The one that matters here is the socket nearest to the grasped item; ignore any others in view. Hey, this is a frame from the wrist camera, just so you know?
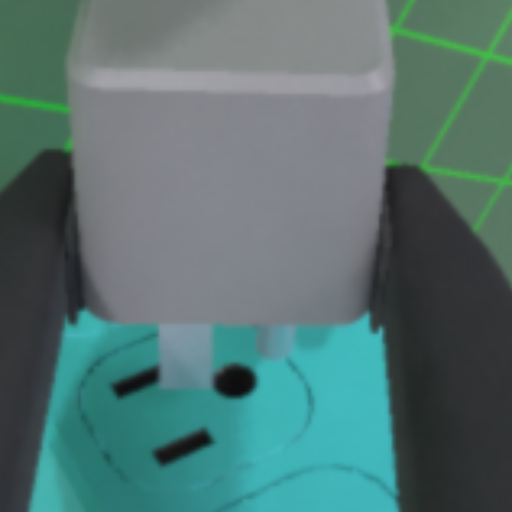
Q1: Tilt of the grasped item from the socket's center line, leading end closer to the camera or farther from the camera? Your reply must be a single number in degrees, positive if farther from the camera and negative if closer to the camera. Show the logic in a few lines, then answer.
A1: If it were straight, the grasped item would be seen about 43° from end-on
It's seen about 43° from end-on
Its back end leans 43 - 43 = 0°
Final answer: 0
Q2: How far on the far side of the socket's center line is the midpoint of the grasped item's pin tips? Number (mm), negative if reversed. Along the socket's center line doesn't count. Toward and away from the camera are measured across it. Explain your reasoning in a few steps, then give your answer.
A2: Leading end at (229, 348), socket at (196, 397)
Gap along the axis ≈ 10.2 mm
Pushed straight in, it lands at (228, 401)
Its miss has a component of 4.0 px closer to the camera
Scale that way ≈ 5.86 px/mm
Offset = 4.0 / 5.86 = 0.7 mm
Final answer: -0.7
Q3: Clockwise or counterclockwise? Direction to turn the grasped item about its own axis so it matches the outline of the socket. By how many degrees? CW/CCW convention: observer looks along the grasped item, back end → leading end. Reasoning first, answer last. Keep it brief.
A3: Across its leading end, its midline runs from (165, 348) to (292, 349)
Matched to the socket, that would run from (172, 372) to (283, 325)
So it's rolled about 31° clockwise
Final answer: 31° counterclockwise
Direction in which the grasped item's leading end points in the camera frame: [-0.07, 0.82, 0.58]
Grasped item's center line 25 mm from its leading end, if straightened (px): (231, 202)
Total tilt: 0°
